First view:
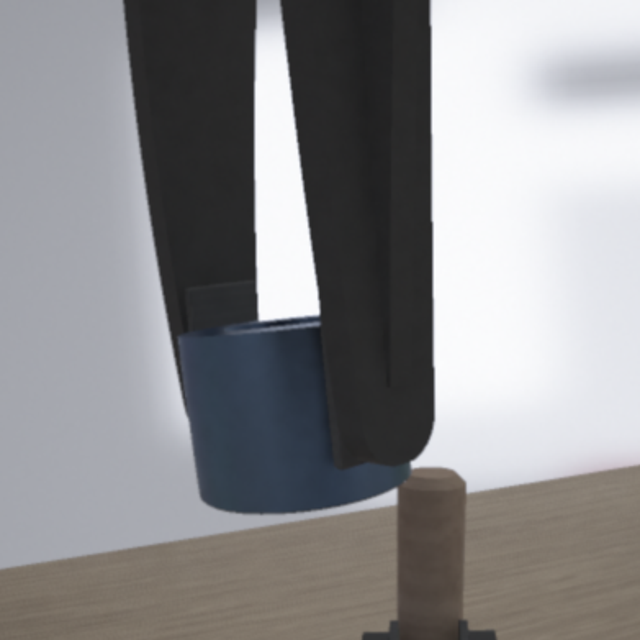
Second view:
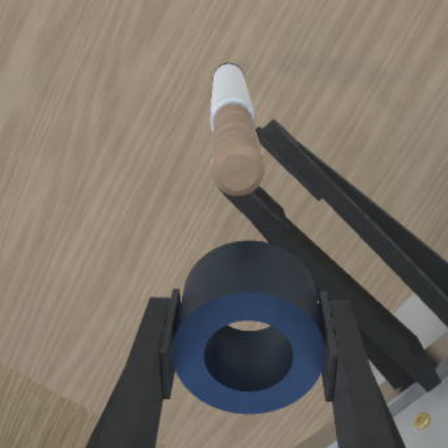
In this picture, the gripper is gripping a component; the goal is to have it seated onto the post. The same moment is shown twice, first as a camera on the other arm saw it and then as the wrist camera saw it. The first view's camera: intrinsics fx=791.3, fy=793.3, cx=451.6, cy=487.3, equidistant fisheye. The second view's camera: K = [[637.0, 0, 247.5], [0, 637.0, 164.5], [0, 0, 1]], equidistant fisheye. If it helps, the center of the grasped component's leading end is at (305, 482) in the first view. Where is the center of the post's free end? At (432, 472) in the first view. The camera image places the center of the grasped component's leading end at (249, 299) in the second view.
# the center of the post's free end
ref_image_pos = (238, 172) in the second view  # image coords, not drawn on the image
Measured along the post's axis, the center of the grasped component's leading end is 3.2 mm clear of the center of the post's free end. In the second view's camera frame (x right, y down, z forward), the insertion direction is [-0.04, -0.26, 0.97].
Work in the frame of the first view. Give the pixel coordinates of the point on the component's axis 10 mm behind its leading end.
(296, 398)

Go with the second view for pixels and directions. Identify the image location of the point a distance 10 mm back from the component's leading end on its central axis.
(249, 328)

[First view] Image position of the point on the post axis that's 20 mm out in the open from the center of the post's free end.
(434, 329)

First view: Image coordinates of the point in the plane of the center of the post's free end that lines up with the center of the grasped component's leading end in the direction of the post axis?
(306, 508)

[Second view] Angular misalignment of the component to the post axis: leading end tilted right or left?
Right

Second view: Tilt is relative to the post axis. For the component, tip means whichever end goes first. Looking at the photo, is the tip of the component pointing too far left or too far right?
It's pointing too far right.

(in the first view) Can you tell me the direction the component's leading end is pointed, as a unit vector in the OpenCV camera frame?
[0.07, 0.96, 0.27]

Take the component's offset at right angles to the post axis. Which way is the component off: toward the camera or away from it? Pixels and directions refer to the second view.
Away from the camera, 24.2 mm.

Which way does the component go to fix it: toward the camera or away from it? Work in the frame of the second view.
Toward the camera, 24.2 mm.

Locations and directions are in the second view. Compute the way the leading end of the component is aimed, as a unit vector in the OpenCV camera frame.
[0.01, -0.33, 0.94]

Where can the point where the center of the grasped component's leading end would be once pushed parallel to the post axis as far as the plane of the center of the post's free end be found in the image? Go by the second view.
(248, 291)

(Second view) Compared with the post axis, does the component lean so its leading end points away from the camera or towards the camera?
Towards
